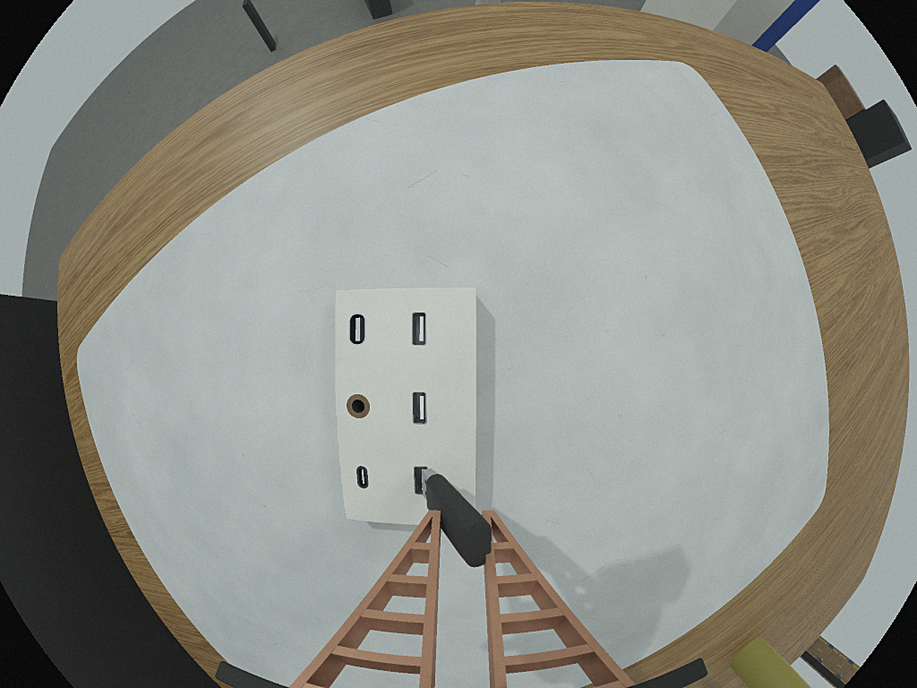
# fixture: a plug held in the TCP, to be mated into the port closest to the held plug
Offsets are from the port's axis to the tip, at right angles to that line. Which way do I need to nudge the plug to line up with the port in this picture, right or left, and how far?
Left, 3 mm
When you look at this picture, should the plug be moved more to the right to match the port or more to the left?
left
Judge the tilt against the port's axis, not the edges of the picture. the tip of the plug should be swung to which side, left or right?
right
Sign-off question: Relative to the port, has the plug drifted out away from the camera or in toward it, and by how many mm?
In toward the camera, 1 mm
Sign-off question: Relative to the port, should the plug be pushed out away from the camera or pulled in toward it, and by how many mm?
Out away from the camera, 1 mm
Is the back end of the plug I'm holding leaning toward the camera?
Yes.
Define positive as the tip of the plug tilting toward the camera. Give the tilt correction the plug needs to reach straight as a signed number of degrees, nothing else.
7.0
